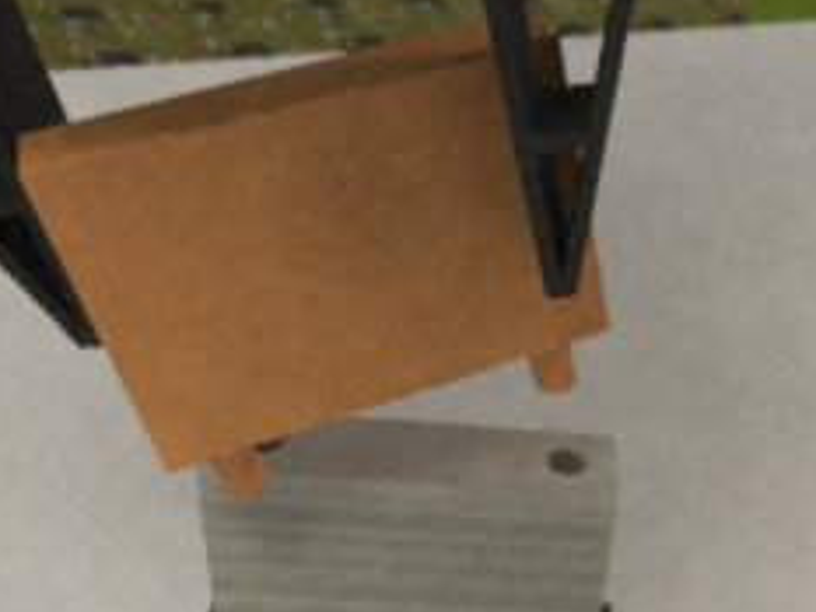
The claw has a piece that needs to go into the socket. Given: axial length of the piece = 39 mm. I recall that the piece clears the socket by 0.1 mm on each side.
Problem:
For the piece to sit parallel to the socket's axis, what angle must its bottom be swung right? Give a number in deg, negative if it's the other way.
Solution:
-15

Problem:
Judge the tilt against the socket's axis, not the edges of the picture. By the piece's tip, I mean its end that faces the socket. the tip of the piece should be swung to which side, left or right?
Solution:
left

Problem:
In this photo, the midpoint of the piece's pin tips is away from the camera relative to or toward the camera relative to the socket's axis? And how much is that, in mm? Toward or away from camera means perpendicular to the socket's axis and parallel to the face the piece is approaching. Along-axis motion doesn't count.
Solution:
toward, 6.4 mm

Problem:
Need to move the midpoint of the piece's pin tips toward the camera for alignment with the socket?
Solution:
no

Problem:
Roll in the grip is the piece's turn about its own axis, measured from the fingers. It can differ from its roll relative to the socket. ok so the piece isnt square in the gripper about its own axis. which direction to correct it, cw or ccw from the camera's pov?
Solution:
cw

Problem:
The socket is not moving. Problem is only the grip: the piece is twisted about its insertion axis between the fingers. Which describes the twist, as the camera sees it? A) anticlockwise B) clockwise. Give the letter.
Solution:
A

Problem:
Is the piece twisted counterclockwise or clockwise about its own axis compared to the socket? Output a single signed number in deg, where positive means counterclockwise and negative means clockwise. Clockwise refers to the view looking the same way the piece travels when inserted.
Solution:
19
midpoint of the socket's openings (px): (417,451)
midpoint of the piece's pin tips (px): (407,435)
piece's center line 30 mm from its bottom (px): (323,175)
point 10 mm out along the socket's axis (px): (419,379)
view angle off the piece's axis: 57°
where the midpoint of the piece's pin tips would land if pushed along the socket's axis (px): (406,484)
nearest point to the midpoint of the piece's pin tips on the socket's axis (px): (418,402)
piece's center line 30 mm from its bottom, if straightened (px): (410,175)
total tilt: 15°
